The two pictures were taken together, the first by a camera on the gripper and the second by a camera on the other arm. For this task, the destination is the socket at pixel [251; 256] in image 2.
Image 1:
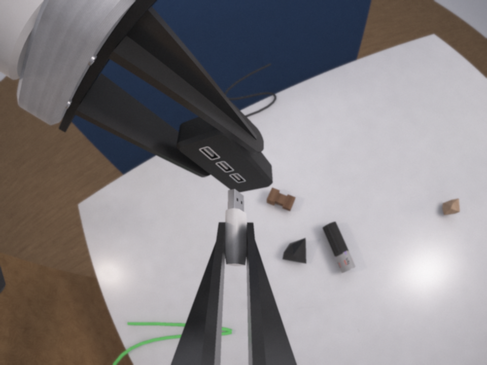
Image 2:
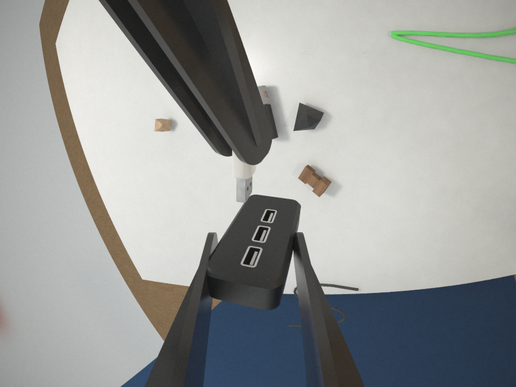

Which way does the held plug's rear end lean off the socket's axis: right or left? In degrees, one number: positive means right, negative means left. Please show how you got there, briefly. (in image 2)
Leading end at [244, 196]
10 mm back along its center line: [244, 177]
If it were straight, that would be at [244, 177]
The difference has a component of 0.0 px left
At about 2.19 px/mm, that's 0.0 / 2.19 = 0.0 mm
Its rear end leans asin(0.0 / 10) = 0° that way
Final answer: 0
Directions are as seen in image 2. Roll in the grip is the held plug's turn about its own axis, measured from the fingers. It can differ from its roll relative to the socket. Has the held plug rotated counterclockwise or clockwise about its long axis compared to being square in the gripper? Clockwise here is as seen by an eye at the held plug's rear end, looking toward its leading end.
counterclockwise
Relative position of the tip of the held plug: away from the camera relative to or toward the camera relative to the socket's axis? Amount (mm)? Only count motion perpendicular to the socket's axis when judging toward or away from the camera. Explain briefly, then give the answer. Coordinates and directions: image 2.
Image 2: leading end at [244, 196], socket at [251, 256]
Image 1: leading end at [236, 192], socket at [209, 153]
Let g be the gap along the axis, d the offset away from image 2's camera, and s the offset to the right in image 2
s ≈ -3.6 mm
In image 2 it looks 27.8 mm out along the axis: 0.76 g + 0.64 d + 0.01 s = 27.8
In image 1 it looks 17.1 mm across the axis (right is positive): 0.77 d - 0.64 s = 17.1
Solving: g = 20.4 mm, d = 19.2 mm
Final answer: away, 19.2 mm
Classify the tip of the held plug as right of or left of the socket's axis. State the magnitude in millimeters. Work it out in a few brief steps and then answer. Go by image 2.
Leading end at [244, 196], socket at [251, 256]
Gap along the axis ≈ 20.2 mm
Pushed straight in, it lands at [244, 231]
Its miss has a component of 7.6 px left
Scale that way ≈ 2.08 px/mm
Offset = 7.6 / 2.08 = 3.7 mm
Final answer: left, 3.7 mm
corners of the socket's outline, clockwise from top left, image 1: [200, 149], [207, 147], [218, 157], [211, 159]
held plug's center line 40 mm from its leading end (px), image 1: [235, 260]
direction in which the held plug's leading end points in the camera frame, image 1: [-0.01, -0.90, 0.43]
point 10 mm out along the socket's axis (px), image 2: [252, 238]
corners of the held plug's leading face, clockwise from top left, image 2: [243, 190], [252, 191], [245, 203], [236, 201]
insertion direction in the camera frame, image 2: [-0.03, 0.90, 0.44]
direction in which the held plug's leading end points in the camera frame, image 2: [-0.03, 0.90, 0.44]
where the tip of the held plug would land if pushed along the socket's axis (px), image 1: [236, 163]
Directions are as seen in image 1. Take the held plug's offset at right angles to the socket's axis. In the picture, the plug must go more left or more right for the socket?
More left
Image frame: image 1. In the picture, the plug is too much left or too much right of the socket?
Too much right
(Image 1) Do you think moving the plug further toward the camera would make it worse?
No
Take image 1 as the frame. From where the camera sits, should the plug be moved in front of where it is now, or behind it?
in front
